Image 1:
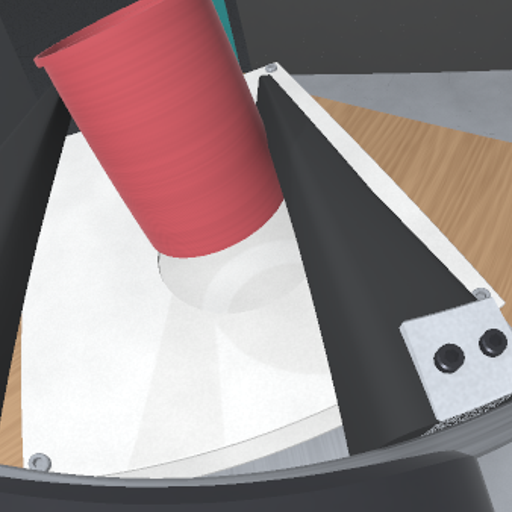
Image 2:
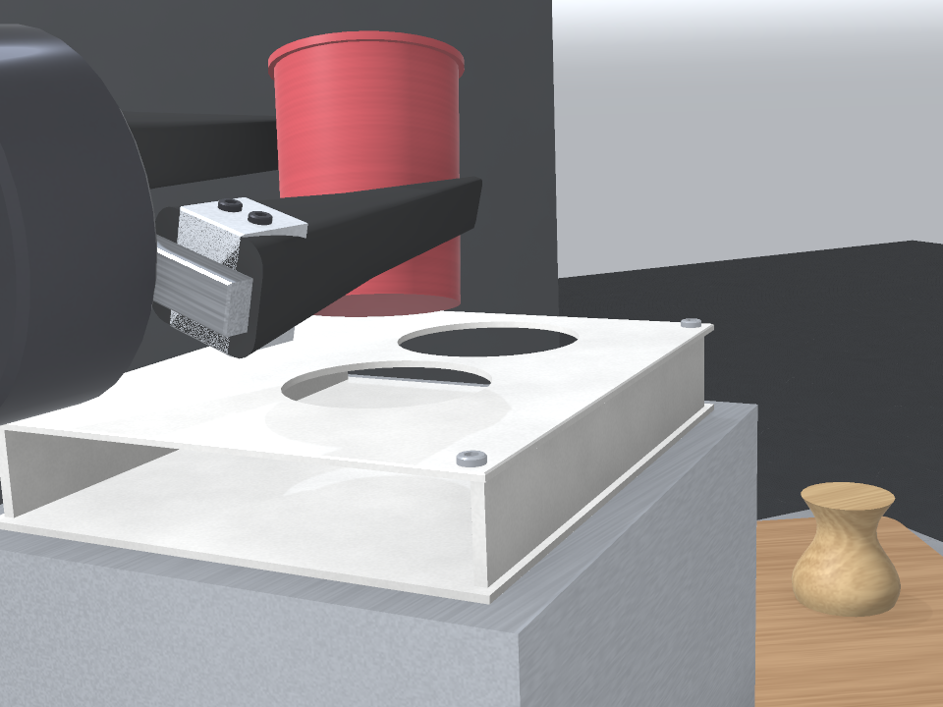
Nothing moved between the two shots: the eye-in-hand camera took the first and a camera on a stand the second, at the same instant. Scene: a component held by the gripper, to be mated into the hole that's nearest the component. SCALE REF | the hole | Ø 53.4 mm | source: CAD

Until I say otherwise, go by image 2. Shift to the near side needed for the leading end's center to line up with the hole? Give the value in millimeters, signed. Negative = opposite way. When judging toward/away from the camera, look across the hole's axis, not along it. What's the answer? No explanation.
2

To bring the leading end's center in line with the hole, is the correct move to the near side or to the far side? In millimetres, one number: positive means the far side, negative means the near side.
-2

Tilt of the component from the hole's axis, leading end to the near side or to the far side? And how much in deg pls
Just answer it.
Near side, 17 degrees

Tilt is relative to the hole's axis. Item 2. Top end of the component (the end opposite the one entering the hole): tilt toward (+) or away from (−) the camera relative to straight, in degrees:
-17°

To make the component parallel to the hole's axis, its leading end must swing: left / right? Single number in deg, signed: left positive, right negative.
-1

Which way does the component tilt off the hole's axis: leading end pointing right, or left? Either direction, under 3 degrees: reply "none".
none

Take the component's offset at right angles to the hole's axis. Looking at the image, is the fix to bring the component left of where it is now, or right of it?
The fix is to bring it right.
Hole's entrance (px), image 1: (237, 242)
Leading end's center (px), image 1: (216, 206)
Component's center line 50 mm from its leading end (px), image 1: (139, 57)
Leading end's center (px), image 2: (373, 306)
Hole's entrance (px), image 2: (387, 382)
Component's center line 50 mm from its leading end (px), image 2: (367, 111)
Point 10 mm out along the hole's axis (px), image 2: (385, 343)
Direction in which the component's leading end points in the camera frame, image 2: [0.03, 1.00, -0.09]
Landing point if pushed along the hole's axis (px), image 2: (377, 381)
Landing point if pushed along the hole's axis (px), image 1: (228, 246)
